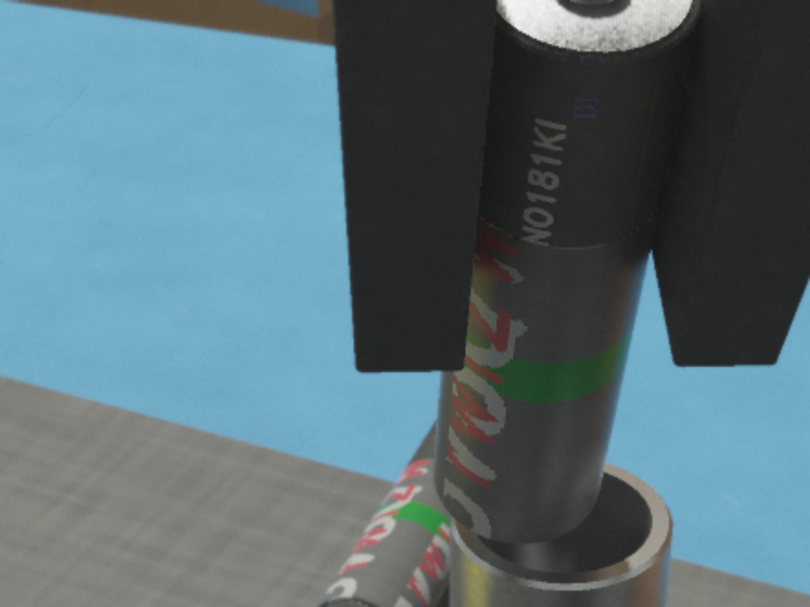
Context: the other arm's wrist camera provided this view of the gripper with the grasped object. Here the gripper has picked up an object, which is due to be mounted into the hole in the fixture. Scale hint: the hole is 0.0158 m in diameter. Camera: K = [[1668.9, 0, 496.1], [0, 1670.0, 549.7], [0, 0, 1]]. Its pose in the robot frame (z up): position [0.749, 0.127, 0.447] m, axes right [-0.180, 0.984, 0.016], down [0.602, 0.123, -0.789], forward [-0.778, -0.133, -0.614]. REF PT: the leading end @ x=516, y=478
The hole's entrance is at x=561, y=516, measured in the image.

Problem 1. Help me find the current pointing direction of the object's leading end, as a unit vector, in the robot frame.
[-0.28, -0.11, -0.95]
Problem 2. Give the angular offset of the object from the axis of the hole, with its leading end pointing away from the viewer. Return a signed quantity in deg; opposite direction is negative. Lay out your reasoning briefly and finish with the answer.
If it were straight, the object would be seen about 55° from end-on
It's seen about 37° from end-on
Its back end leans 55 - 37 = 18° toward the viewer, so its leading end points away from the viewer
So: 18
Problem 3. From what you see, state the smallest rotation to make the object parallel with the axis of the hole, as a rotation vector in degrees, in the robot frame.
[7, -16, 0]
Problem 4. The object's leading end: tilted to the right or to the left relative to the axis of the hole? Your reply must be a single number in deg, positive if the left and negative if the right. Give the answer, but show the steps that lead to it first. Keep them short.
Leading end at x=516, y=478
30 mm back along its center line: x=553, y=222
If it were straight, that would be at x=525, y=148
The difference has a component of 30.8 px to the right
At about 13.79 px/mm, that's 30.8 / 13.79 = 2.2 mm
Its back end leans asin(2.2 / 30) = 4° that way, so its leading end points to the left
So: 4
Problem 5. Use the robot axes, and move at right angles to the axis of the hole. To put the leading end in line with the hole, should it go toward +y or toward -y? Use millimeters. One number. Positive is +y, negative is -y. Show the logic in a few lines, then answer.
Move to the right ≈ 4.0 mm, along [-0.14, 0.99, 0.00]
Move away from the viewer ≈ 0.1 mm, along [-0.99, -0.14, 0.00]
y: 4.0 × 0.99 + 0.1 × -0.14 = 3.9 mm
So: 3.9
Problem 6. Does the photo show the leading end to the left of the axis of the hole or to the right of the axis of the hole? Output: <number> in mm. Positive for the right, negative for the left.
-4.0
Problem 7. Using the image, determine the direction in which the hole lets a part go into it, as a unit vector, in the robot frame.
[0.00, 0.00, -1.00]
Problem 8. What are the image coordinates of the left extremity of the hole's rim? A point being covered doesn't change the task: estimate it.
x=471, y=512
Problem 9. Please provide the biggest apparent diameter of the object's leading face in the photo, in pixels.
167 px
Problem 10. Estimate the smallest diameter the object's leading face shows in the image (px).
132 px
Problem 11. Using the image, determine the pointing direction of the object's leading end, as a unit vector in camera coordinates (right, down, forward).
[-0.08, 0.57, 0.82]
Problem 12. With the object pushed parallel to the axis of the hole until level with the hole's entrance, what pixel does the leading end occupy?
x=515, y=514
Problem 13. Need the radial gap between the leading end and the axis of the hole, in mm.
4.0 mm
